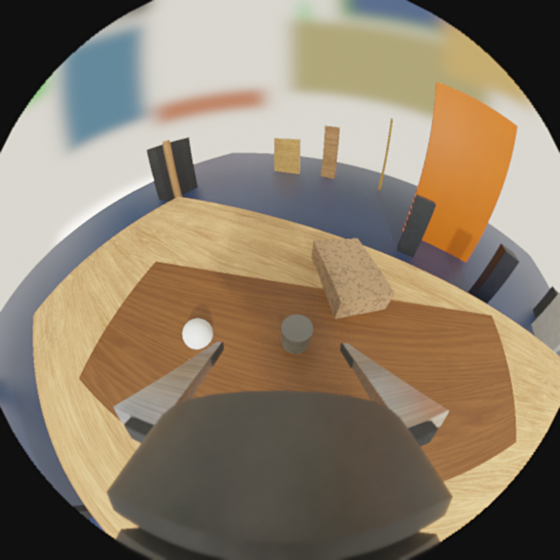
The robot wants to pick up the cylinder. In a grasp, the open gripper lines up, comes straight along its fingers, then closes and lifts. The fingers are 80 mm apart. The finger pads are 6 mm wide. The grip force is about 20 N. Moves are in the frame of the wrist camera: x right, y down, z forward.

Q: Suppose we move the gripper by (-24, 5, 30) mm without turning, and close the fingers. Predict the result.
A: A finger hits the cylinder on the way in.

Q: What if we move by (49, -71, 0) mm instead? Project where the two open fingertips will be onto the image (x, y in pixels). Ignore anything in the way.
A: (295, 240) and (401, 245)

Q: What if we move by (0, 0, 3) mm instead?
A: (225, 343) and (339, 344)

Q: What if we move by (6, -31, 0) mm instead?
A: (229, 301) and (350, 301)

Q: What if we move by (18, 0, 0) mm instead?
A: (248, 346) and (363, 344)

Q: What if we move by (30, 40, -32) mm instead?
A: (265, 424) and (389, 411)

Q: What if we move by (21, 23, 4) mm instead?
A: (255, 373) and (361, 369)

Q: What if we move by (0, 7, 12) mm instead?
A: (228, 348) and (334, 349)

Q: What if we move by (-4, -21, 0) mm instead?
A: (216, 316) and (336, 317)
